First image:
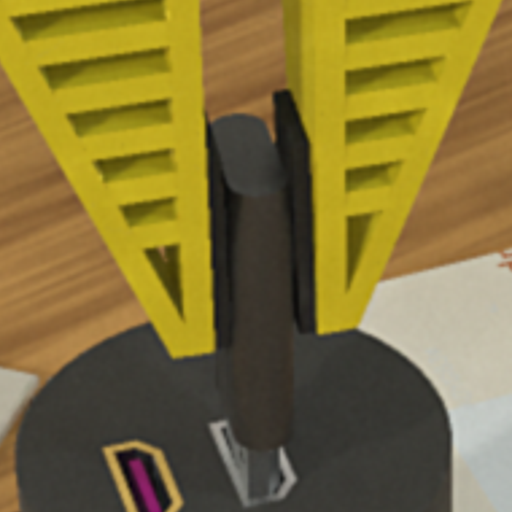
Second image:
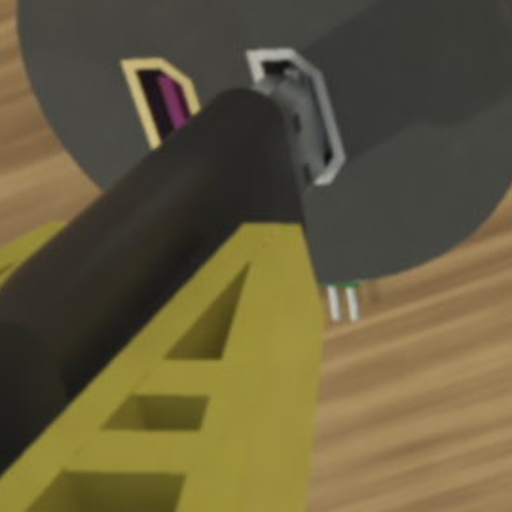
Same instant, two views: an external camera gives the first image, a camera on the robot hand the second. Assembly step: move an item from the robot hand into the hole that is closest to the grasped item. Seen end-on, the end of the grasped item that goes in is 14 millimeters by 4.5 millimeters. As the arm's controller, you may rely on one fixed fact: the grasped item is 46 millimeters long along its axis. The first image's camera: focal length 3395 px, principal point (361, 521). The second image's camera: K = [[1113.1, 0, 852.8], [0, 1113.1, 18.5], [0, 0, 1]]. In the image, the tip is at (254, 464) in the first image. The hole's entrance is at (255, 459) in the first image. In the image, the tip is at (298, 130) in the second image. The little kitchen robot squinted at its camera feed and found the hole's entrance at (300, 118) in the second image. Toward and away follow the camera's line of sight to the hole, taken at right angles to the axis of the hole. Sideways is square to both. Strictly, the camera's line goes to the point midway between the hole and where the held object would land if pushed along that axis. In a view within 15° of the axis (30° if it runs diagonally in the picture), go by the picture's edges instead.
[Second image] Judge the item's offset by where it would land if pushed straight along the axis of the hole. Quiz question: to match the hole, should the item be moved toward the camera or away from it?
Toward it
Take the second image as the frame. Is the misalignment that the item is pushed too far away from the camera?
Yes
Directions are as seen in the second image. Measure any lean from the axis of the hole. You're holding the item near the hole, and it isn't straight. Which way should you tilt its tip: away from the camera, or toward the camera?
toward
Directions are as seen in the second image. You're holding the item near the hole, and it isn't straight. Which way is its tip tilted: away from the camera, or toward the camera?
away
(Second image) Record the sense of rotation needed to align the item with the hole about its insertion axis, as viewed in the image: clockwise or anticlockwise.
anticlockwise
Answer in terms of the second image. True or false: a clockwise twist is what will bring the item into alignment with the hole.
False
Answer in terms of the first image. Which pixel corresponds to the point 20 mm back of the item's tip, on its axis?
(251, 334)
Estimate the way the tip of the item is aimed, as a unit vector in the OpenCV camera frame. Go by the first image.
[0.00, 0.78, 0.63]
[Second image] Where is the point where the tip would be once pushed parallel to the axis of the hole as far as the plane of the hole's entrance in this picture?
(299, 128)
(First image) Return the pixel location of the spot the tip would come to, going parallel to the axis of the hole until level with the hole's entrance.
(254, 466)
